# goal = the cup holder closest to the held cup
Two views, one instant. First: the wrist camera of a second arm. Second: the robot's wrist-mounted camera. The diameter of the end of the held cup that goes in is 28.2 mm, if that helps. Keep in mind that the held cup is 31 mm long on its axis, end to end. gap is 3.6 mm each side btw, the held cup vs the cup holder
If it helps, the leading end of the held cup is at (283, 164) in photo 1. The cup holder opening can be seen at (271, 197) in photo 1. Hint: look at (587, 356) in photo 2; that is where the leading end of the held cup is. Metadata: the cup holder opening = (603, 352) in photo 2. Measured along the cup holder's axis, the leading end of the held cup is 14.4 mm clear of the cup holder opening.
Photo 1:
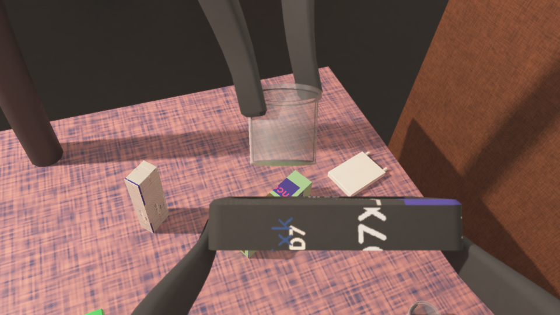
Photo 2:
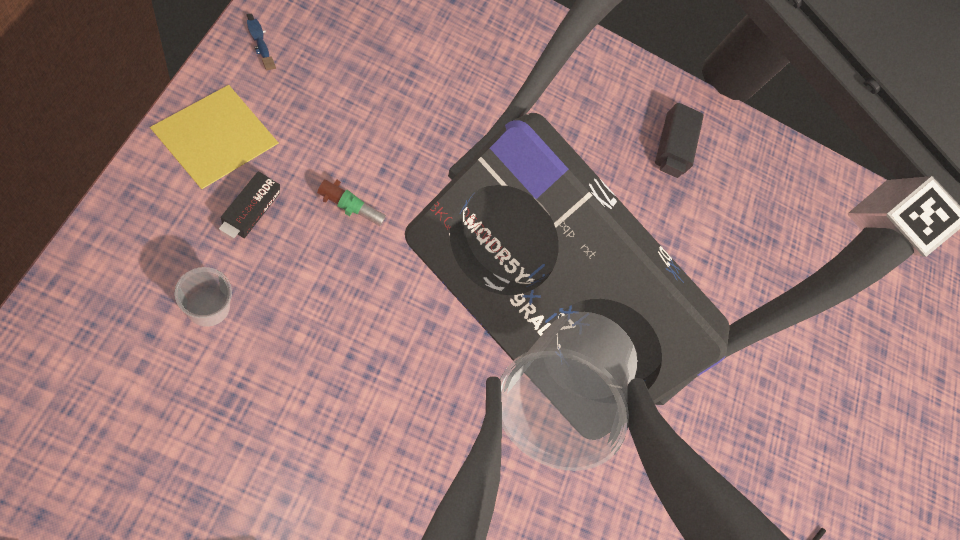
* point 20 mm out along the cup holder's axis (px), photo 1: (271, 151)
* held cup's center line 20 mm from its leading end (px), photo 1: (283, 118)
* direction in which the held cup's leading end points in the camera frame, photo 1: [0.00, 1.00, -0.08]
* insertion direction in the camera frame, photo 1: [0.00, 1.00, -0.07]
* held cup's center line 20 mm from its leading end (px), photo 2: (570, 390)
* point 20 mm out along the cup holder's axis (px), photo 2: (588, 383)
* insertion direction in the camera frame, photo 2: [0.36, -0.33, 0.87]
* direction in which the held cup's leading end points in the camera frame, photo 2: [0.37, -0.34, 0.87]
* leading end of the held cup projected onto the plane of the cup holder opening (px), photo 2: (598, 336)
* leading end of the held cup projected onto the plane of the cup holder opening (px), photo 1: (283, 197)
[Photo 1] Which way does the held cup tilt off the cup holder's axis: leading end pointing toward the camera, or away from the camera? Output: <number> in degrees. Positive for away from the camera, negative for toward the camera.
-1
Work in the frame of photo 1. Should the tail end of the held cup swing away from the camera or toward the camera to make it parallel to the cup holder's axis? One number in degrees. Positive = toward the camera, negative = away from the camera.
1
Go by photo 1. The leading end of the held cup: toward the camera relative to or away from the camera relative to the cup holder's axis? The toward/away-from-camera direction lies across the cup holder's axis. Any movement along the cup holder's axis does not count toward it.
toward
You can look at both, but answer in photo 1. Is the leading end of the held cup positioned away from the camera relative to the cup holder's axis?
no
